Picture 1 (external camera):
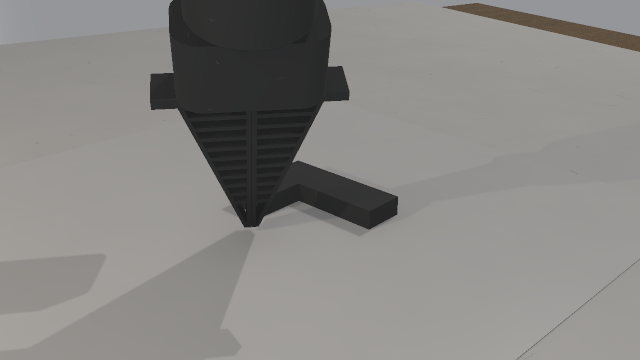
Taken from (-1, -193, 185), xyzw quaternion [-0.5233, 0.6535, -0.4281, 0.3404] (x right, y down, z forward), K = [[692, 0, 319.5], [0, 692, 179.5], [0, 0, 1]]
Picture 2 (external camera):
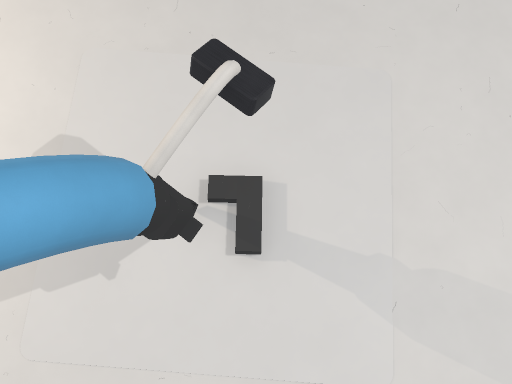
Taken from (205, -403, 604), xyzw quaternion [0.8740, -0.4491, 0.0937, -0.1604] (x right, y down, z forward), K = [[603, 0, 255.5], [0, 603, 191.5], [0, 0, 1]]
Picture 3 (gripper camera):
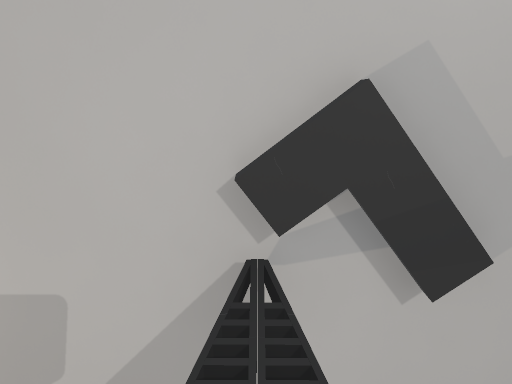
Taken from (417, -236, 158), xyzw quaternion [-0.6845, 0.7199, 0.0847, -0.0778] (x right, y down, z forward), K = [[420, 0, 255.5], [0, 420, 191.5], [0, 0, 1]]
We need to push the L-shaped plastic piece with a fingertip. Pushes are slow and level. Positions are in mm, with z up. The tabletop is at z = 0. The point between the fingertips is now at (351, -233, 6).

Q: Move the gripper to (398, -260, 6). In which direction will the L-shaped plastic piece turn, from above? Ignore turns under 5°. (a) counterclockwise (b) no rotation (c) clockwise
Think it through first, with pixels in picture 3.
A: The push goes from (257, 268) to (324, 142).
In picture 3, it goes mostly up.
The center of mass is at (368, 190).
The push's line passes left of the center of mass.
Pushing up, left of the center of mass, turns it clockwise.
Answer: c

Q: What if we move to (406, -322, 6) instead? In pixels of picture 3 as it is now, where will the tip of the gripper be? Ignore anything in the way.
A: (499, 111)

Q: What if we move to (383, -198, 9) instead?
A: (157, 193)
